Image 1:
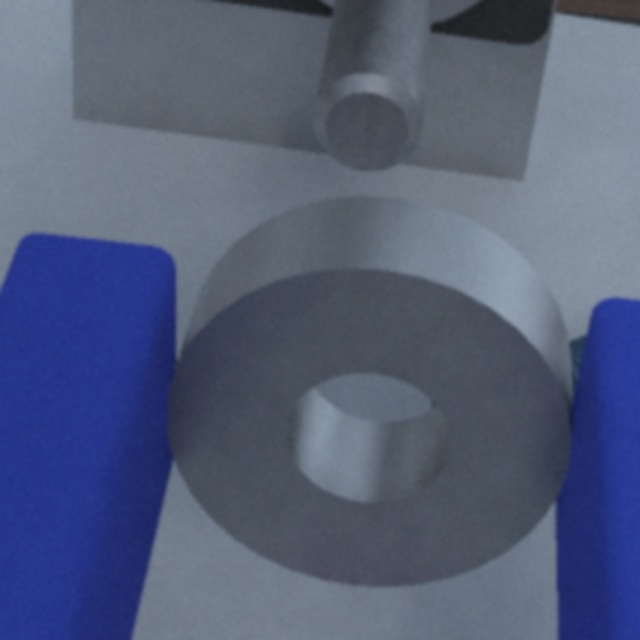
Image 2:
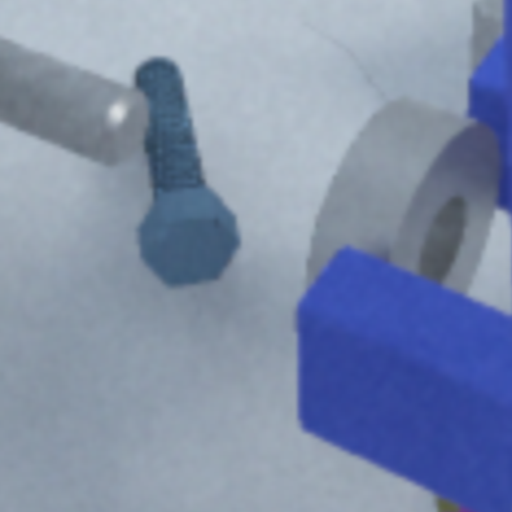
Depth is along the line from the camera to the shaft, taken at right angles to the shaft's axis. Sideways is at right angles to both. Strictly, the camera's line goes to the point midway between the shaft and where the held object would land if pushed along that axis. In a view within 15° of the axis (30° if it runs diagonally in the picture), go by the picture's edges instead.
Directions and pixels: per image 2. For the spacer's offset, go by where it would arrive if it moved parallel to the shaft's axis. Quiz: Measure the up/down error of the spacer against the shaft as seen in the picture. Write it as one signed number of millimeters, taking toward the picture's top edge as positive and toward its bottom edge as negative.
+1.3 mm

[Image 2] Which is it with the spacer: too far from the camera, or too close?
Too far from the camera, 3.7 mm.

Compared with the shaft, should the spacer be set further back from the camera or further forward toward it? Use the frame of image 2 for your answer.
Further forward

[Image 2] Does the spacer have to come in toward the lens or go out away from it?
in
